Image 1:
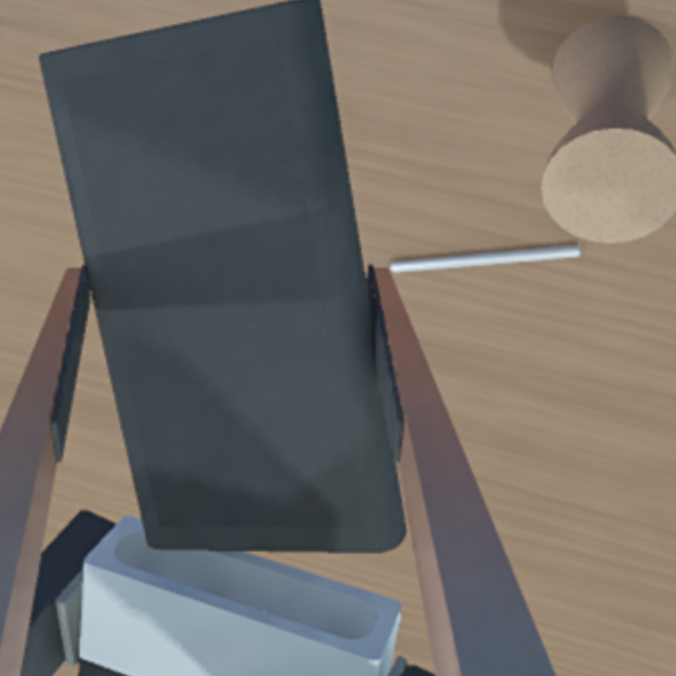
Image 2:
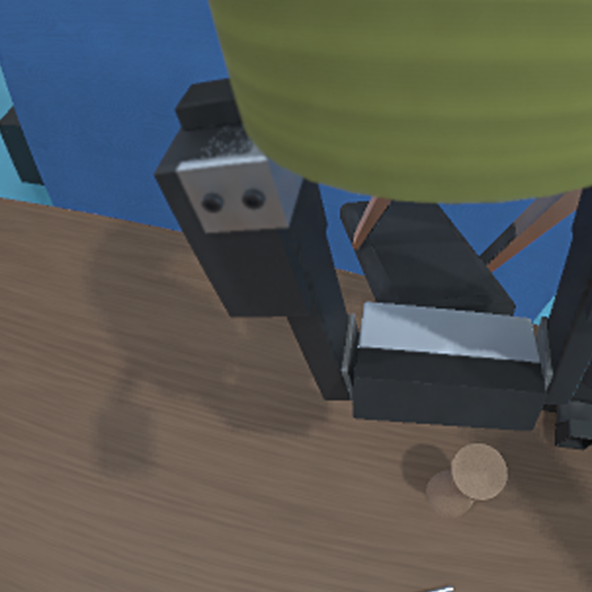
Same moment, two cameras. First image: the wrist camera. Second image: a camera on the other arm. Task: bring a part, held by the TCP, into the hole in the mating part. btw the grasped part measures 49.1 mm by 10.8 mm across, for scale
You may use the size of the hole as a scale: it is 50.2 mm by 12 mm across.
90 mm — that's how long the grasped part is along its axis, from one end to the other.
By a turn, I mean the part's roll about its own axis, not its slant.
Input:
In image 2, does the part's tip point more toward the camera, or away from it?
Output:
toward
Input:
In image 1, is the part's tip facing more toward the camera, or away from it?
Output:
away
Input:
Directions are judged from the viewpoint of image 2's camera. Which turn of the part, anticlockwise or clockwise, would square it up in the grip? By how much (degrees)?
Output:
clockwise, 23°
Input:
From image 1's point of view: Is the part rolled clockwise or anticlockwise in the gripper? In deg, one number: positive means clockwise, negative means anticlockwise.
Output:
23
